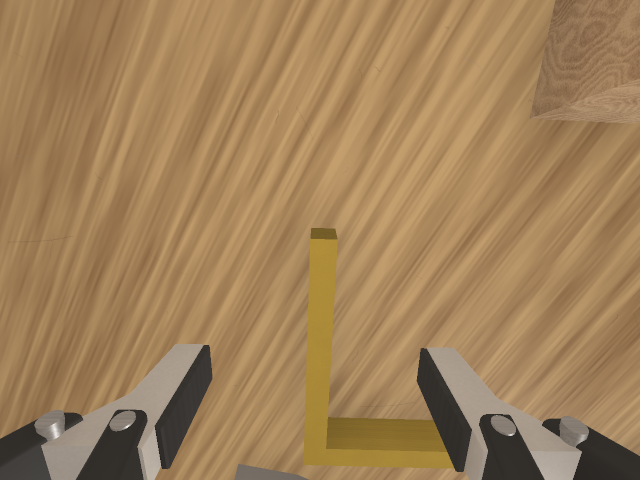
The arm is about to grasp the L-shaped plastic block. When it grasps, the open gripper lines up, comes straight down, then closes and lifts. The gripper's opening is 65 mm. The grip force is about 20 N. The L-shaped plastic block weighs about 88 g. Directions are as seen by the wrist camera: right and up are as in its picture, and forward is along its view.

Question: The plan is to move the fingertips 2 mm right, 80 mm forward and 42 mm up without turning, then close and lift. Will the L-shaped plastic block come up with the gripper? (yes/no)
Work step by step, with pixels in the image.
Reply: Open fingertips: [264, 232] and [376, 234]
Their height above the table: 11 mm
Way in: clear.
The fingers overlap it by 14 mm from their tips.
Width at the pads: 14 mm
Once gripped, the pads press on it head-on.
Weight: about 88 g
Center of mass: [349, 389], 109 mm horizontally from the middle of where it's gripped
The pads can hold that.
Answer: yes
